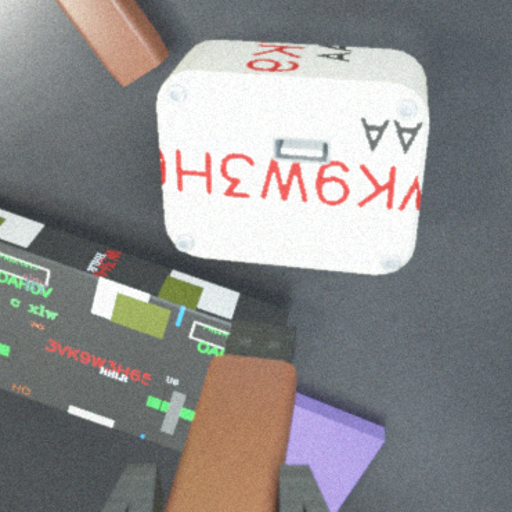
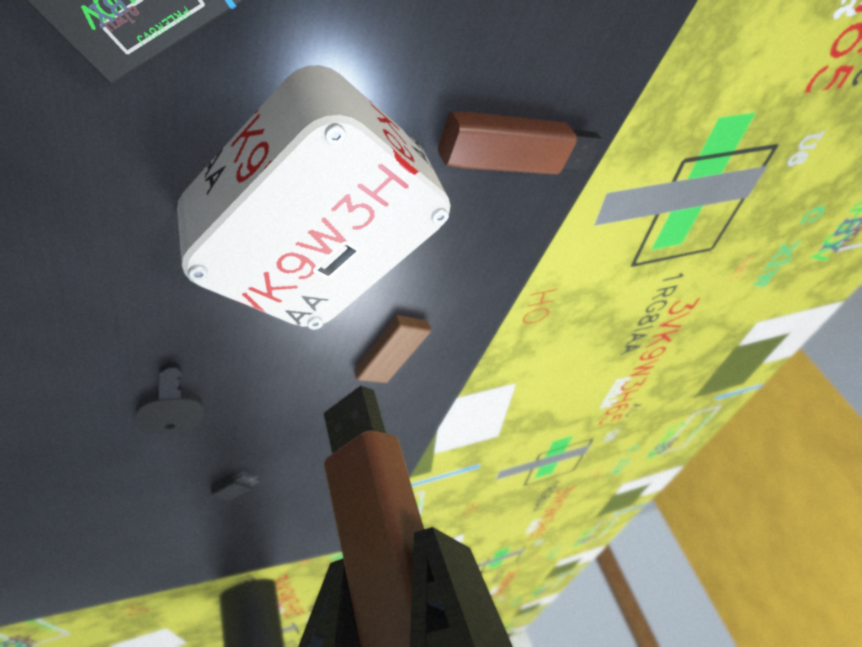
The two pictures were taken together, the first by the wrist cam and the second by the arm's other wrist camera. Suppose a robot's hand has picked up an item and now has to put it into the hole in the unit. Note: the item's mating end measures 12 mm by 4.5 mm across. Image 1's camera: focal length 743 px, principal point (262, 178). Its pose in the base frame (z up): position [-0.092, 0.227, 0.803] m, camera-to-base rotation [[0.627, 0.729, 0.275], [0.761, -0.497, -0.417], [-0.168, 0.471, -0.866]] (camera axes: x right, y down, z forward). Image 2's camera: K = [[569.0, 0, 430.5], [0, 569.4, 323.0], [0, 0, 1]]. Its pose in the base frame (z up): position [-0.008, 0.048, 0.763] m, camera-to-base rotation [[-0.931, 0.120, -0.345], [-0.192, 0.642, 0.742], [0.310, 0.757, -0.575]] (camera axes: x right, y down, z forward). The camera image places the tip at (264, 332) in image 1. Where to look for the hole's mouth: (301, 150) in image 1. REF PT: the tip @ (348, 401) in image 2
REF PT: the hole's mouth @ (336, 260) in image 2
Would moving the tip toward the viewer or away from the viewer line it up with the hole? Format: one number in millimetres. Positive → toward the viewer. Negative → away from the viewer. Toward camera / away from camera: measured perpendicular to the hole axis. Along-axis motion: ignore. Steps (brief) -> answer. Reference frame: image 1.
Image 1: tip at (264, 332), hole at (301, 150)
Image 2: tip at (348, 401), hole at (336, 260)
Let g be the gap along the axis, d the offset away from image 1's camera, and s the offset to the right in image 1
s ≈ 2.3 mm
In image 1 it looks 34.1 mm out along the axis: 0.45 g + 0.89 d - 0.01 s = 34.1
In image 2 it looks 30.2 mm out along the axis: 0.72 g - 0.64 d + 0.27 s = 30.2
Solving: g = 51.9 mm, d = 12.1 mm
Final answer: +12.1

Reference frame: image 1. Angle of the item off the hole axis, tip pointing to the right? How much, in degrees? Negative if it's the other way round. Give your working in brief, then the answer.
Tip at (264, 332)
30 mm back along its center line: (233, 464)
If it were straight, that would be at (231, 461)
The difference has a component of 2.5 px to the right
At about 6.67 px/mm, that's 2.5 / 6.67 = 0.4 mm
Its back end leans asin(0.4 / 30) = 1° that way, so its tip points to the left
Final answer: -1

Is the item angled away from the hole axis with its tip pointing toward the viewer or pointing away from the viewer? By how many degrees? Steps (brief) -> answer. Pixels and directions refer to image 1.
If it were straight, the item would be seen about 41° from end-on
It's seen about 42° from end-on
Its back end leans 42 - 41 = 1° away from the viewer, so its tip points toward the viewer
Final answer: 1° toward
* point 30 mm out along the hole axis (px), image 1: (283, 215)
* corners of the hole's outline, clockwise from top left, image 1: (274, 138), (328, 142), (327, 162), (274, 158)
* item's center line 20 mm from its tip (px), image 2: (369, 484)
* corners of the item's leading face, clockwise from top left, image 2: (322, 412), (360, 384), (374, 389), (337, 416)
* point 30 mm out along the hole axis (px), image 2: (361, 340)
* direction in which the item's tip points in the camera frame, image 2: [-0.29, -0.76, 0.58]
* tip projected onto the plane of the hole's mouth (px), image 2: (305, 242)
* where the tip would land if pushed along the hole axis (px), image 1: (299, 194)
